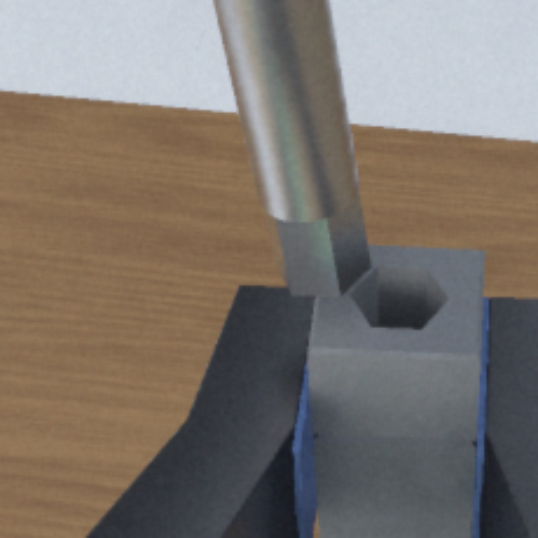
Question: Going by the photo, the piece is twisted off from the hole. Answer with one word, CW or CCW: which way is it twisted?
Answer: CW
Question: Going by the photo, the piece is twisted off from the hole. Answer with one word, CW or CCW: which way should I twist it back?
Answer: CCW
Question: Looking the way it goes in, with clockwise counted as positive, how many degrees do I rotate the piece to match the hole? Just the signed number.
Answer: -3.5
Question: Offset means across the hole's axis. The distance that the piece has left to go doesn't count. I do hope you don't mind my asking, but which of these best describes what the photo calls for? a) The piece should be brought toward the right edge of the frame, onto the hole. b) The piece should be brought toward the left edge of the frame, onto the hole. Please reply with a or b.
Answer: a
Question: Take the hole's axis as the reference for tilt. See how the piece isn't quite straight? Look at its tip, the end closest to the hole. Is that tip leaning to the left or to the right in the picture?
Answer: Right
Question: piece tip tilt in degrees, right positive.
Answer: 5.8
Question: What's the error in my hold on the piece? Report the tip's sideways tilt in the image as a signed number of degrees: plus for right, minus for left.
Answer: 5.8°
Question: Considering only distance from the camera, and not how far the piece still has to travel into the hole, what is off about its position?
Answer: It is too far from the camera
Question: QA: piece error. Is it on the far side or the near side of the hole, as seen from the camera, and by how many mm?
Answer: Far side, 2.1 mm
